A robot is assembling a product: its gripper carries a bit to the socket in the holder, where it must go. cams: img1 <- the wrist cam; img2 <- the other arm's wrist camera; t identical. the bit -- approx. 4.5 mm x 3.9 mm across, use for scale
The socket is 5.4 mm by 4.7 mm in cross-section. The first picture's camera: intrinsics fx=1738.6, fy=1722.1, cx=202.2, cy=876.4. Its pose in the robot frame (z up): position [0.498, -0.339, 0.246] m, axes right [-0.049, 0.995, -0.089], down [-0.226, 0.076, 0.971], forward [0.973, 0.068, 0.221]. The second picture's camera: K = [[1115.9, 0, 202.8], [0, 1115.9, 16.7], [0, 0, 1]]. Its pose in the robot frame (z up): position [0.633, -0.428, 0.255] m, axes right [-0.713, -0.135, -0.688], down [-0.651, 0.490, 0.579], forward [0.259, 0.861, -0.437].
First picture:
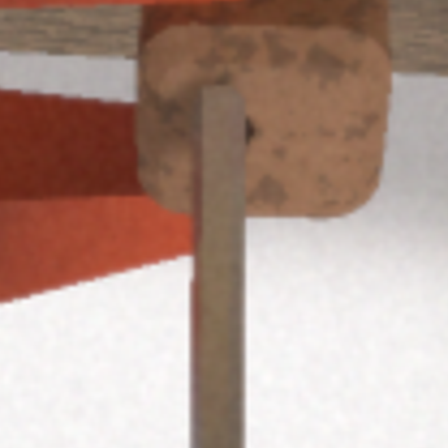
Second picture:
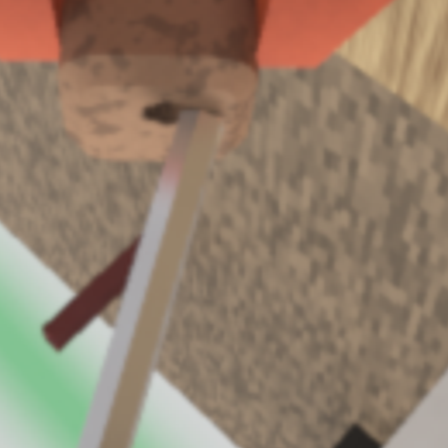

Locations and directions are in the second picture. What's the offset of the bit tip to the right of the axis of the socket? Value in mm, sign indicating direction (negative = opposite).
3.3
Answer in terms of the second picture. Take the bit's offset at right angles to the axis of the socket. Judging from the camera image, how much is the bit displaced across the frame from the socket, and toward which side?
3.3 mm toward the right
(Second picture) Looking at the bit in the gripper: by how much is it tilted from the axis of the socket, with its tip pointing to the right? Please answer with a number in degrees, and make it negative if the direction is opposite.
15
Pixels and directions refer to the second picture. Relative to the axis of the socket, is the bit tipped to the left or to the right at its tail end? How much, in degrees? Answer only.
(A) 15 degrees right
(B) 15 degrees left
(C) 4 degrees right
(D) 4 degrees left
B
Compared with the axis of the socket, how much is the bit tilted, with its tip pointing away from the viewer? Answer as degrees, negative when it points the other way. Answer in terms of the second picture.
-1
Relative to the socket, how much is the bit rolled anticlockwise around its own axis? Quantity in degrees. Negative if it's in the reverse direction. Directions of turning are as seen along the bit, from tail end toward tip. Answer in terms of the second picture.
8
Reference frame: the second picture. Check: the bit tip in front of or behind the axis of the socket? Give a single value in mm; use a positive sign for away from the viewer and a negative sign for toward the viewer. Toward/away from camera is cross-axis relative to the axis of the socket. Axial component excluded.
-0.4
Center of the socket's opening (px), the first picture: (224, 130)
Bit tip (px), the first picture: (219, 100)
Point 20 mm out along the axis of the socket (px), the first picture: (218, 289)
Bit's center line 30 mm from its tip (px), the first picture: (217, 416)
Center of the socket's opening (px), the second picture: (168, 113)
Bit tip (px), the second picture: (203, 117)
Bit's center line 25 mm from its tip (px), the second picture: (124, 382)
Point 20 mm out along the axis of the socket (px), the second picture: (163, 325)
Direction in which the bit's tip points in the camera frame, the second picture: [0.26, -0.84, 0.47]
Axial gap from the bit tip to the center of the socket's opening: 0.6 mm
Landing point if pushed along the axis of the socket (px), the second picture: (203, 111)
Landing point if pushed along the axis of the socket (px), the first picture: (219, 95)
